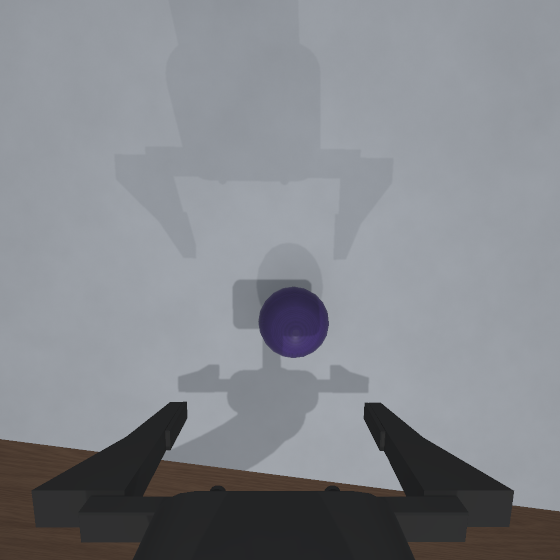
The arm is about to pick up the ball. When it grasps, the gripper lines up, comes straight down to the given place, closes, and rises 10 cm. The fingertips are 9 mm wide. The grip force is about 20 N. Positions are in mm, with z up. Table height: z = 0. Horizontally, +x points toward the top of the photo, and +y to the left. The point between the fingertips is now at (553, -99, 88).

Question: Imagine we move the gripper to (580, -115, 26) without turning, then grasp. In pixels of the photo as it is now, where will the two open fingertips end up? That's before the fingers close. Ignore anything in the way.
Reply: (236, 323) and (359, 324)

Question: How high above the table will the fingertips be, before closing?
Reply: 26 mm

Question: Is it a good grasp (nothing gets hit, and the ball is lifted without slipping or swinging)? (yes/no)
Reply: yes

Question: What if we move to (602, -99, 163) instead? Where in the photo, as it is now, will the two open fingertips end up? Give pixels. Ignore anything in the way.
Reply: (54, 409) and (488, 411)
